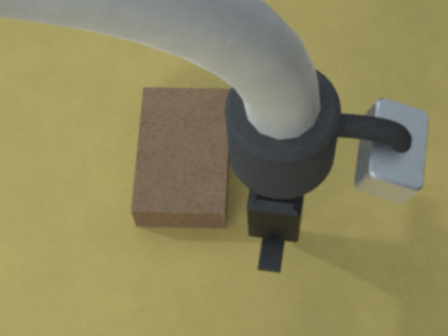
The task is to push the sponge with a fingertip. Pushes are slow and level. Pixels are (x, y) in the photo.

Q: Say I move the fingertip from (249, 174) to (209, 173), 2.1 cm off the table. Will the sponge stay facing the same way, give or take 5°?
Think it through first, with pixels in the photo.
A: In the photo, it goes mostly left.
The center of mass is at (184, 156).
The push's line passes below the center of mass.
Pushing left, below the center of mass, turns it clockwise.
Answer: No
